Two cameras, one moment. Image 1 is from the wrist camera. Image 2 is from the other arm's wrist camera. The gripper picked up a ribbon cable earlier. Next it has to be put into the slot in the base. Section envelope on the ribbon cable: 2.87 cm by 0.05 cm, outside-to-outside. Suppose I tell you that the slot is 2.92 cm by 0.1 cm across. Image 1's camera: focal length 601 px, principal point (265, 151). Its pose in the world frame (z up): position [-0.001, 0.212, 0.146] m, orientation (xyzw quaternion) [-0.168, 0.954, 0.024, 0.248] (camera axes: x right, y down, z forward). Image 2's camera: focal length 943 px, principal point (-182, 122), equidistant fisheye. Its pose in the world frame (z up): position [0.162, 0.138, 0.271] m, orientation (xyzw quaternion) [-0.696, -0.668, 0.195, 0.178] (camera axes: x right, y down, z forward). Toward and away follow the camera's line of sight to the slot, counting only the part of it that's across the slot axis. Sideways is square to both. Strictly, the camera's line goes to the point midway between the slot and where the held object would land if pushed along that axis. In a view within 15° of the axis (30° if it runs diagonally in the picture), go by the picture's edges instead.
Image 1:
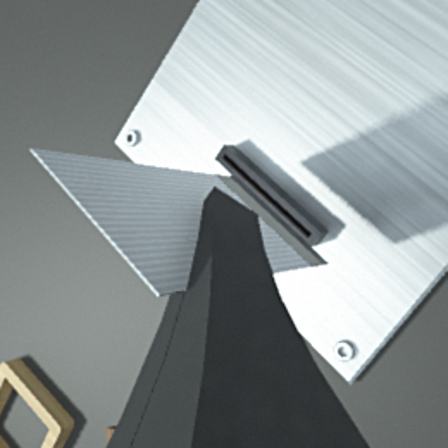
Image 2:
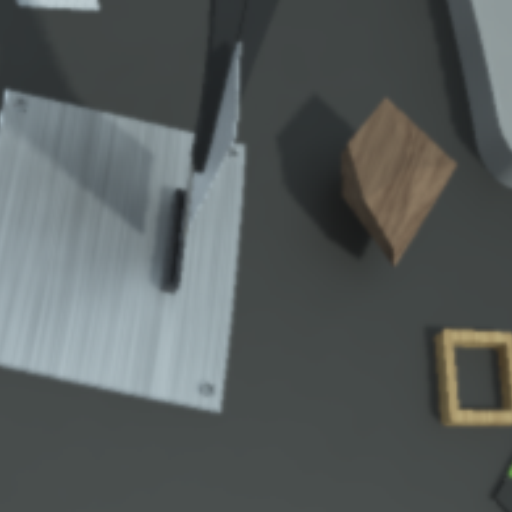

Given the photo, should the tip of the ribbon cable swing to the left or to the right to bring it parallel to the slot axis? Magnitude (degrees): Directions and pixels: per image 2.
4° left

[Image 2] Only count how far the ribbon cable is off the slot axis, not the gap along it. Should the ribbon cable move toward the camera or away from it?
toward
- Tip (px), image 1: (280, 218)
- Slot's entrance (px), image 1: (264, 193)
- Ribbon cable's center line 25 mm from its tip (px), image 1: (223, 218)
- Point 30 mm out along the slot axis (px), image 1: (188, 197)
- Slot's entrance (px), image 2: (178, 236)
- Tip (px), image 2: (185, 199)
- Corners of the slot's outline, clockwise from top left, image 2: (181, 194), (184, 195), (174, 280), (171, 280)
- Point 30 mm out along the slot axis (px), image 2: (211, 191)
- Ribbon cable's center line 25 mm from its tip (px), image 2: (205, 158)
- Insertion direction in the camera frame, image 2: [0.03, 0.51, 0.86]
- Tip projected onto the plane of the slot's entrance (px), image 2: (179, 209)
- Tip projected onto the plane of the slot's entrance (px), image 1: (293, 217)
